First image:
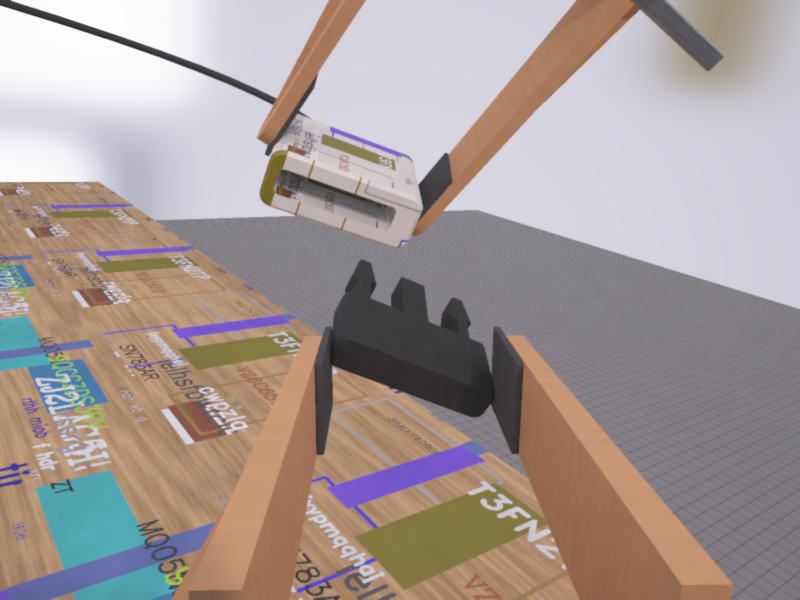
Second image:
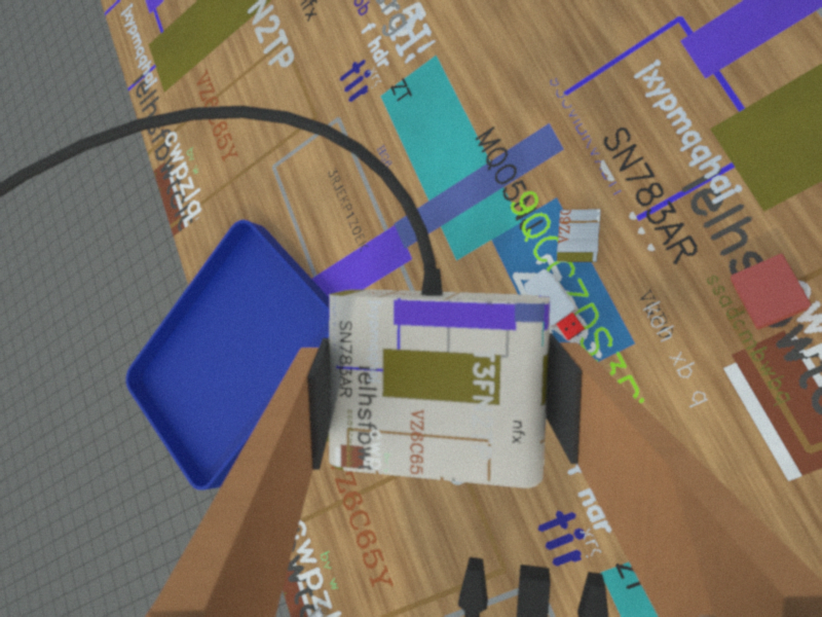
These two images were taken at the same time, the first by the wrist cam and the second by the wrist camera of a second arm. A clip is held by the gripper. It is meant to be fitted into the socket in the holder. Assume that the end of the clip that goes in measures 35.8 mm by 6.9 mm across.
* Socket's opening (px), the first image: (335, 200)
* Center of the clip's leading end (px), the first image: (407, 289)
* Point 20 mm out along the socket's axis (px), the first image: (334, 229)
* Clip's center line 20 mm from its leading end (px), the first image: (410, 327)
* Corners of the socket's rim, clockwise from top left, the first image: (280, 167), (397, 209), (388, 232), (272, 192)
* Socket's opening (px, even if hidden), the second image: (429, 465)
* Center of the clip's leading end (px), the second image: (535, 571)
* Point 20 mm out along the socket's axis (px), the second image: (427, 547)
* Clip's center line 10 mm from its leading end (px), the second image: (532, 611)
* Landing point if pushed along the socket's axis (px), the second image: (538, 464)
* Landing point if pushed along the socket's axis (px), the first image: (402, 247)

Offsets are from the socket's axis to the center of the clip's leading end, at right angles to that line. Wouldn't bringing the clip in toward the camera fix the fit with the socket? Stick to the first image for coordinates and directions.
Yes

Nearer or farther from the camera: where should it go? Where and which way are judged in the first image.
nearer

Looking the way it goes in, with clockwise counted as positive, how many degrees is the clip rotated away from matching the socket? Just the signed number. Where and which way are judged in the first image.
+4

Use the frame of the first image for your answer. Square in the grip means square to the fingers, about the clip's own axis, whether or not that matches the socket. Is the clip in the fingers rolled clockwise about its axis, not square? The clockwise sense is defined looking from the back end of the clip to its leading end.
Yes

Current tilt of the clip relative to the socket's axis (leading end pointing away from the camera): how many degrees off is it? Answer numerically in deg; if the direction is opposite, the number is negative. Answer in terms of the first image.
+1

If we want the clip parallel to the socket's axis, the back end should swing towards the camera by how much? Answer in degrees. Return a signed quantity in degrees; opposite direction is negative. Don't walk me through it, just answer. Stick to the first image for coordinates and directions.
-1

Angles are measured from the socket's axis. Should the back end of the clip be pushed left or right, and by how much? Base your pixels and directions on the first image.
Right, 2°

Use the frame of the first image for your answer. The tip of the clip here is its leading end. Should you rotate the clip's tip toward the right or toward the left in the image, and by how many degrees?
Toward the left, 2°

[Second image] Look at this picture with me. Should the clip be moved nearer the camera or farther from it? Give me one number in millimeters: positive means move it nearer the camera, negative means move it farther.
+5 mm

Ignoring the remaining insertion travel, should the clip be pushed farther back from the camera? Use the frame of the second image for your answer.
No.
